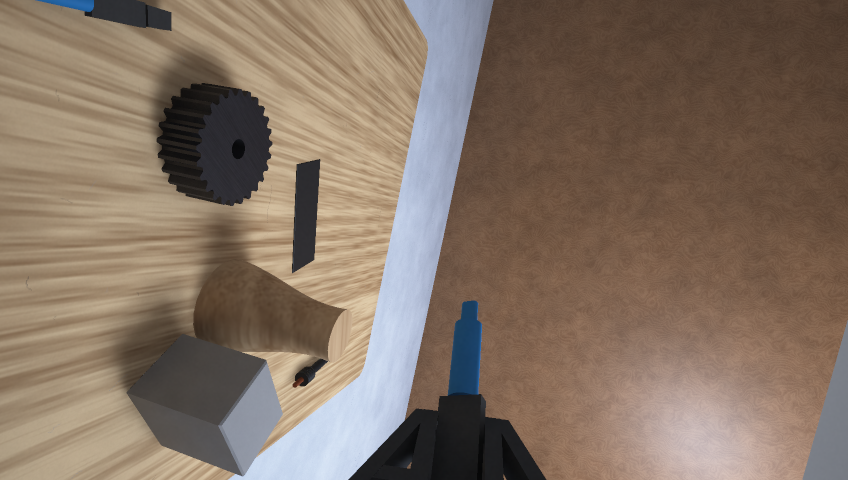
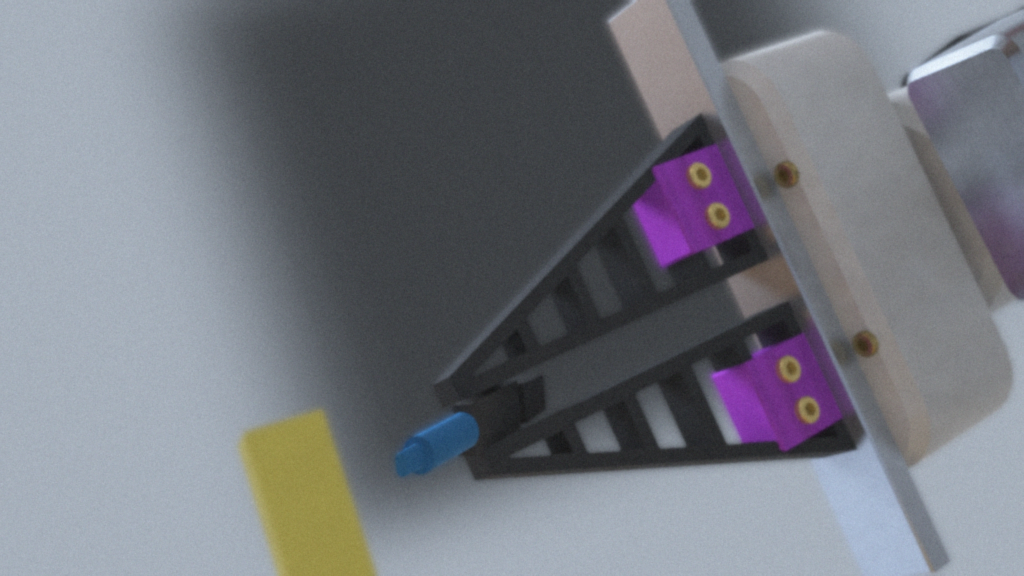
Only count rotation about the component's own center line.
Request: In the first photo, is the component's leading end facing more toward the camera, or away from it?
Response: Away

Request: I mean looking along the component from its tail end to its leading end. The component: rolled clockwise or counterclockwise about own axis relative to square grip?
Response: Counterclockwise

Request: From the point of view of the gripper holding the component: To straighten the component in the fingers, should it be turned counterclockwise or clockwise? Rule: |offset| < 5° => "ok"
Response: Clockwise

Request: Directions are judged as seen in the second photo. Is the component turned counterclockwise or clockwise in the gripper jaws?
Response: Clockwise

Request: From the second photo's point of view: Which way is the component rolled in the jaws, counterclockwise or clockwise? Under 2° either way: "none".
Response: Clockwise
